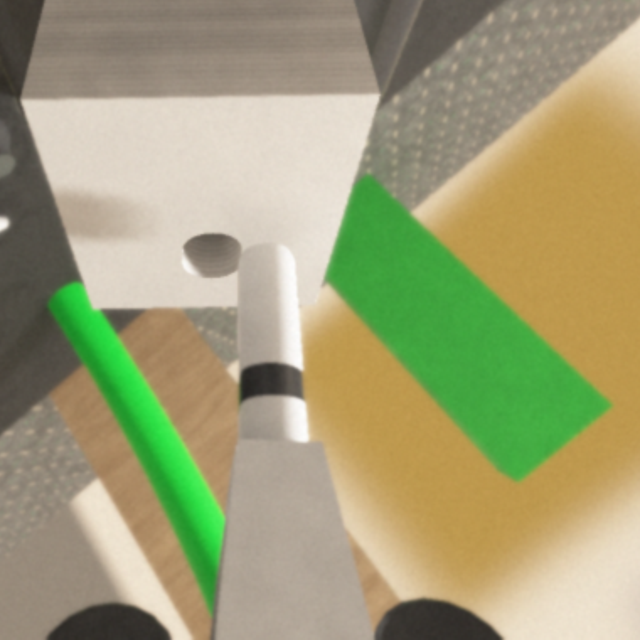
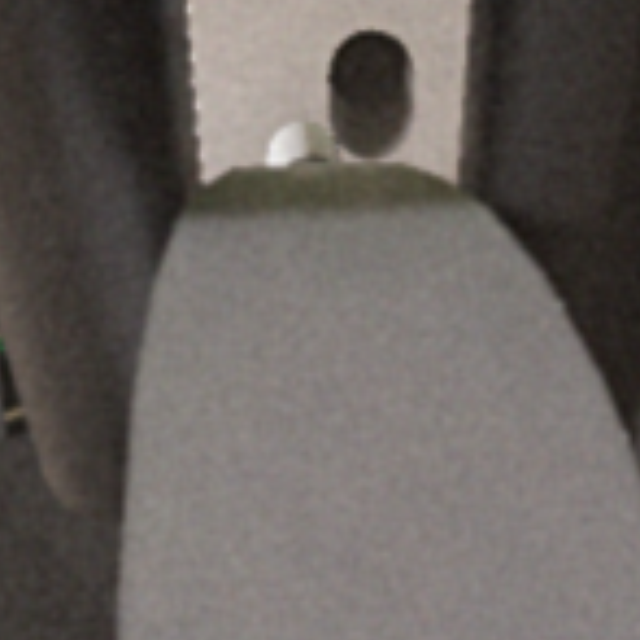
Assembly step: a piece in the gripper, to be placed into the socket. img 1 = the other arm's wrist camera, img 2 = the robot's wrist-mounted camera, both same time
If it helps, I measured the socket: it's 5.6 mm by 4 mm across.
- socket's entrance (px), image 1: (212, 256)
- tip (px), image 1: (264, 262)
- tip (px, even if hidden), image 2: (305, 176)
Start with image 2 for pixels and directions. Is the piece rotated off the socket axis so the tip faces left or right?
left
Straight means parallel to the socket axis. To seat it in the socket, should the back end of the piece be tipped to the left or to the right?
left
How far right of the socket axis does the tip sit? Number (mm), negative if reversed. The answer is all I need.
-3.1
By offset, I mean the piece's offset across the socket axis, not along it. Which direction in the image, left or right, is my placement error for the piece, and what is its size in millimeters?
Left, 3.1 mm
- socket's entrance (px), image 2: (371, 96)
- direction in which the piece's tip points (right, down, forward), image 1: [0.03, -0.83, 0.56]
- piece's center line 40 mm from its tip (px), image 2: (357, 584)
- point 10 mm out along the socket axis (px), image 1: (216, 402)
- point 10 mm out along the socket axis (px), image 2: (379, 148)
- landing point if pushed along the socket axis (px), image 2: (305, 163)
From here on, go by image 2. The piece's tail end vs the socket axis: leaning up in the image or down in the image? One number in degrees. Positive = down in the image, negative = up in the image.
-1
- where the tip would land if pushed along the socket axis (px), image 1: (262, 231)
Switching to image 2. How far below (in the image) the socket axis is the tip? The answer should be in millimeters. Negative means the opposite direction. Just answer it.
2.9
